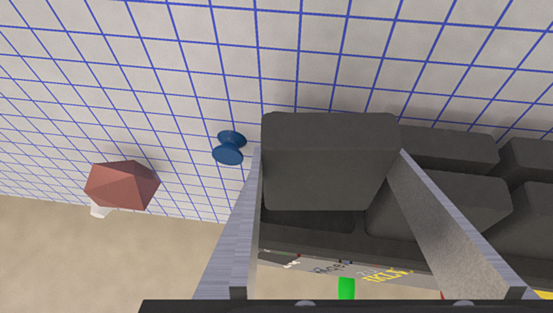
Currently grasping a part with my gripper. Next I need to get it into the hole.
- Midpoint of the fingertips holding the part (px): (324, 156)
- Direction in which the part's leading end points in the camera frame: [0.00, 0.55, 0.84]
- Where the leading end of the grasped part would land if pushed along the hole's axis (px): (311, 212)
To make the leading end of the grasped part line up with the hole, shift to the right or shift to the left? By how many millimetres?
3.1 mm left
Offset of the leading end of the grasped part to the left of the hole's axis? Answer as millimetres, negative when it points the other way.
-3.1
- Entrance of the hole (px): (307, 211)
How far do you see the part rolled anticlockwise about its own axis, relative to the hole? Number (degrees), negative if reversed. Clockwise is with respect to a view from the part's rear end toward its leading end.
+8
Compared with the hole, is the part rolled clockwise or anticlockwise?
Anticlockwise
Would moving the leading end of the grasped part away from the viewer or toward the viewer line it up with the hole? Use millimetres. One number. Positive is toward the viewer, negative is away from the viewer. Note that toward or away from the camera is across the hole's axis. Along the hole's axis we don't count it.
-0.3
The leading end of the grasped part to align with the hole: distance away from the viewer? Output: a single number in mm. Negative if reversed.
+0.3
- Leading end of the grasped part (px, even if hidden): (315, 194)
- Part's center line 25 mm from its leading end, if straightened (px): (320, 173)
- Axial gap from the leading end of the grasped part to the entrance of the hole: 26.6 mm
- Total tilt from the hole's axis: 0°
